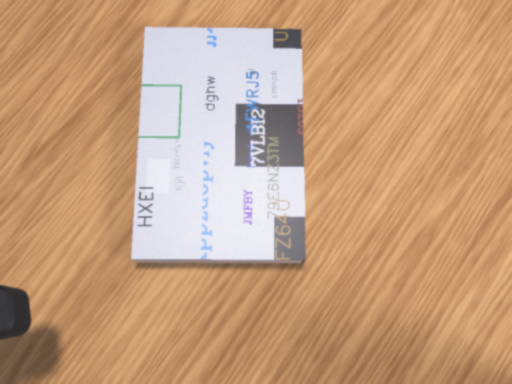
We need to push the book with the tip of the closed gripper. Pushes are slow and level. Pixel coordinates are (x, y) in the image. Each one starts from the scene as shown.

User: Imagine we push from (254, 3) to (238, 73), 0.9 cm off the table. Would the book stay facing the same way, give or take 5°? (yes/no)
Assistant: yes

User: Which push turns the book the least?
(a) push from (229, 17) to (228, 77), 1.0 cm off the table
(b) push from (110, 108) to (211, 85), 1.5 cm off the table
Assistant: (a)

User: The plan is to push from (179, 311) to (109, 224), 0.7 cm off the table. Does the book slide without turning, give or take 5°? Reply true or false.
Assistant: false

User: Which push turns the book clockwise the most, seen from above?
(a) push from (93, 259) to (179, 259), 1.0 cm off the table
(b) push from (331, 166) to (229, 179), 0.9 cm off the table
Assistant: (b)
